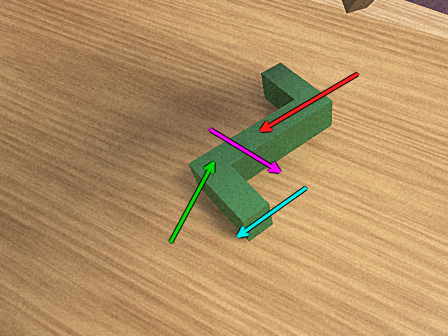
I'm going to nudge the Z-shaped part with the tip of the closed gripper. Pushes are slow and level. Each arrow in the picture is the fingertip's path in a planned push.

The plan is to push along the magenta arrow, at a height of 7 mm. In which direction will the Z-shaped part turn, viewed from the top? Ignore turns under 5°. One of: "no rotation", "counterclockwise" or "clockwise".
counterclockwise
